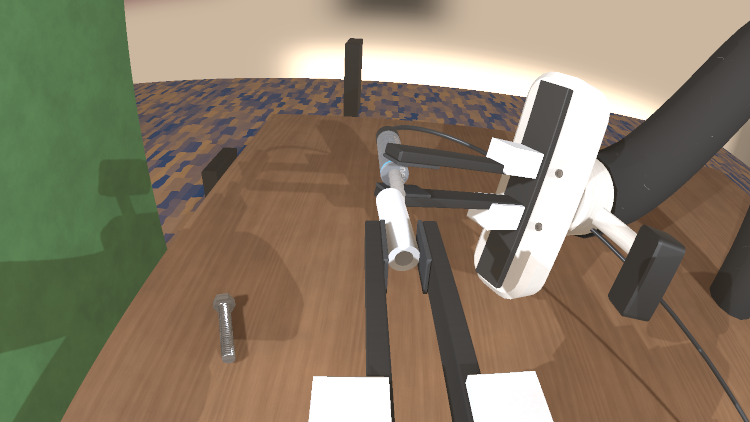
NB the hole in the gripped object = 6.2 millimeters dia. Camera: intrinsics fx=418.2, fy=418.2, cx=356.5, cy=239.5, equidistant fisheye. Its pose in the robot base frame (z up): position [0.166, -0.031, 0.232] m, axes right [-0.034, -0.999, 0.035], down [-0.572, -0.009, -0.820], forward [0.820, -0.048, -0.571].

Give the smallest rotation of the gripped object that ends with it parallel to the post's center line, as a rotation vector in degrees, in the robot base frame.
[0, 5, -5]

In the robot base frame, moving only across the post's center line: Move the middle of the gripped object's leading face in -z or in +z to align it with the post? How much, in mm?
-z, 1.0 mm

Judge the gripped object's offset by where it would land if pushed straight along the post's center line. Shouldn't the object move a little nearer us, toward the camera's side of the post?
No

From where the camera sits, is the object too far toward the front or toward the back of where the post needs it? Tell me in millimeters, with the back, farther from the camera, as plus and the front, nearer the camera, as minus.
-1.9 mm

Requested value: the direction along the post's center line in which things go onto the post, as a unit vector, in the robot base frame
[1.00, -0.04, -0.05]

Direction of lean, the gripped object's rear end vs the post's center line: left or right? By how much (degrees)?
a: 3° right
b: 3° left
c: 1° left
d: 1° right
a

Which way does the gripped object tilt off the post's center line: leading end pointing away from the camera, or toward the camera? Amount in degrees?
toward, 6°

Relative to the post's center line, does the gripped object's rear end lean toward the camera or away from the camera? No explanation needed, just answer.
away
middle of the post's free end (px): (399, 200)
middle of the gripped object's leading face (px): (389, 199)
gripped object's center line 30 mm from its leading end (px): (401, 246)
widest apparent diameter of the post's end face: 11 px
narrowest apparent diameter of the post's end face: 10 px
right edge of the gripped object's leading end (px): (402, 197)
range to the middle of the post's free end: 16.9 cm
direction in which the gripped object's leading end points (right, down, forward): [-0.07, -0.61, 0.79]
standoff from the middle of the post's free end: 2.0 mm
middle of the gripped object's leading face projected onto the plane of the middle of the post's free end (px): (389, 197)
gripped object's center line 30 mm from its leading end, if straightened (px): (394, 239)
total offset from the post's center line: 4.4 mm
